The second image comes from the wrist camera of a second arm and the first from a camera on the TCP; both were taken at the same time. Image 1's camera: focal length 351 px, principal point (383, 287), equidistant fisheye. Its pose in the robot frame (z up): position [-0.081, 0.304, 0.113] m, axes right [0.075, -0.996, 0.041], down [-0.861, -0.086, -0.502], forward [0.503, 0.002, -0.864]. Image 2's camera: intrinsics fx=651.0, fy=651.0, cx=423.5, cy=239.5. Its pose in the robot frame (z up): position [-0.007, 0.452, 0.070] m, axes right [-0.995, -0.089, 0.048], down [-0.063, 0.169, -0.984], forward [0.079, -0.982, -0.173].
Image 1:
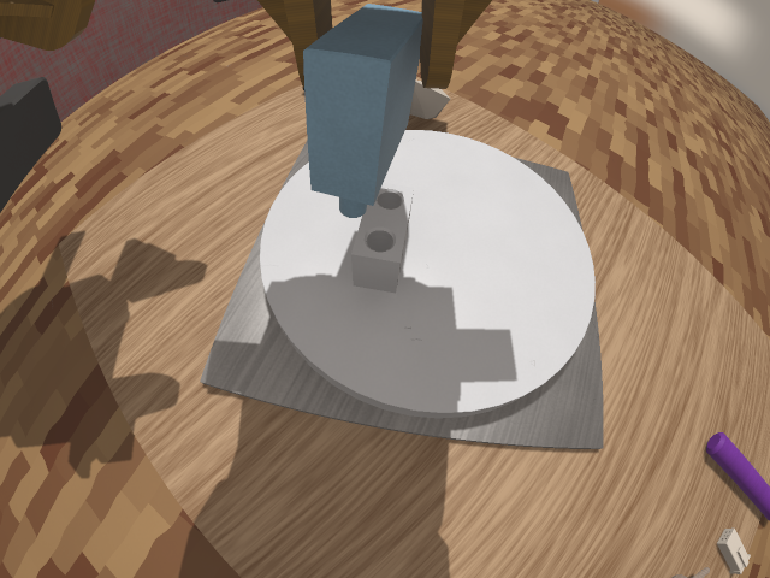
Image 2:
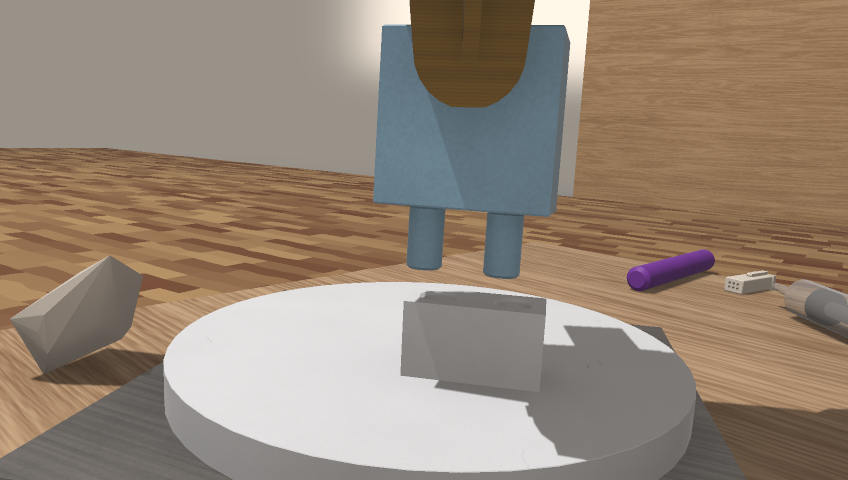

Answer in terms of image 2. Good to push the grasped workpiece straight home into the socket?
No. Tilt the grasped workpiece's upper end 3 degrees closer to the camera, pivoting on its tip. Roll it 5 degrees counterclockwise, as seen from its upper end. Shift the grasped workpiece 4 mm right and 8 mm farther from the camera. Then guide it straight in.
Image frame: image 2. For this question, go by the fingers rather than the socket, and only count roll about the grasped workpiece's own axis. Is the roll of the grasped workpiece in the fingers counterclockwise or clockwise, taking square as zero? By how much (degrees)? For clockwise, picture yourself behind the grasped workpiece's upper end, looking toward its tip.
15 degrees clockwise
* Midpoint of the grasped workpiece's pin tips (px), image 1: (362, 189)
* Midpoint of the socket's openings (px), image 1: (385, 217)
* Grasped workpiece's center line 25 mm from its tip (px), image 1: (367, 120)
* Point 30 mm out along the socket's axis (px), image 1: (390, 139)
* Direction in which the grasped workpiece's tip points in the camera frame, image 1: [-0.10, 0.49, 0.87]
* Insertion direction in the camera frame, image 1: [-0.04, 0.50, 0.86]
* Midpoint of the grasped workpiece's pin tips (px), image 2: (461, 271)
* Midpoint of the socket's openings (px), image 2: (476, 299)
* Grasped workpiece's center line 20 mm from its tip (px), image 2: (468, 179)
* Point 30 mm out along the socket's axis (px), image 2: (485, 169)
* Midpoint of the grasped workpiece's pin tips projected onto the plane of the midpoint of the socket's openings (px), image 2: (459, 307)
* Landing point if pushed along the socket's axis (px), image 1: (362, 207)
